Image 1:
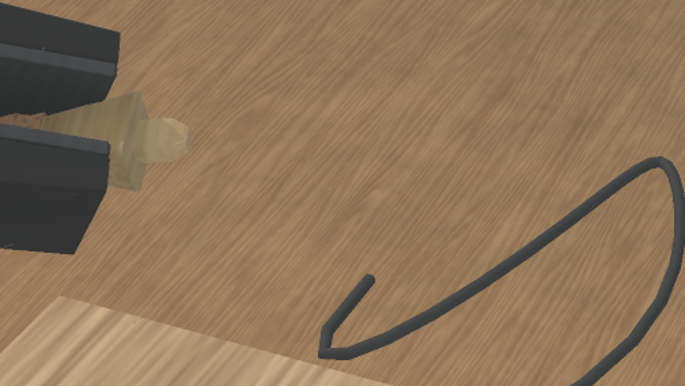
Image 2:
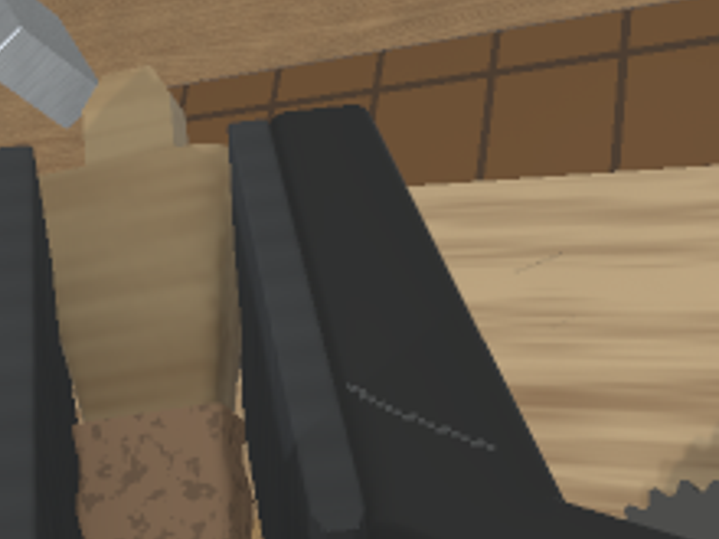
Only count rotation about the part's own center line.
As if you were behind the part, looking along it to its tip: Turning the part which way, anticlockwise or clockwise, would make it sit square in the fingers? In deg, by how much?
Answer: clockwise, 15.9°
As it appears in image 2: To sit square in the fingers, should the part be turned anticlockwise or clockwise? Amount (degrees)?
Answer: clockwise, 15.9°
